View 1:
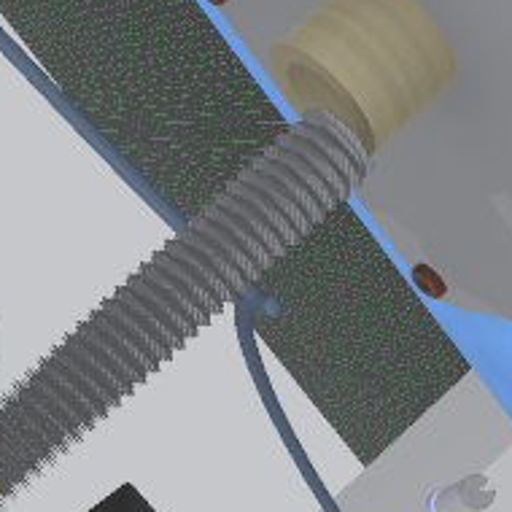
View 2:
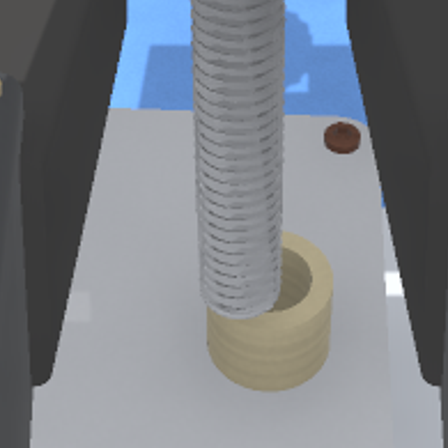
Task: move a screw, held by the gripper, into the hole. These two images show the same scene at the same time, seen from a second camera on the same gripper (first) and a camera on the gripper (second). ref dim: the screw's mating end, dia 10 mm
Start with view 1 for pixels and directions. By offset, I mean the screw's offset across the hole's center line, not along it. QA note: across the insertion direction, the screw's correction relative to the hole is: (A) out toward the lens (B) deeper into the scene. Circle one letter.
B
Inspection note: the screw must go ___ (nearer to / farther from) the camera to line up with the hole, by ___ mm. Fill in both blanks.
Farther from, 3 mm
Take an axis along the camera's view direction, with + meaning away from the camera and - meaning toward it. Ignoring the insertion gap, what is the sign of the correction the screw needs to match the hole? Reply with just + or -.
+
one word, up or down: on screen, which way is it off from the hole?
down
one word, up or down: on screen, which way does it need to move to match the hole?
up
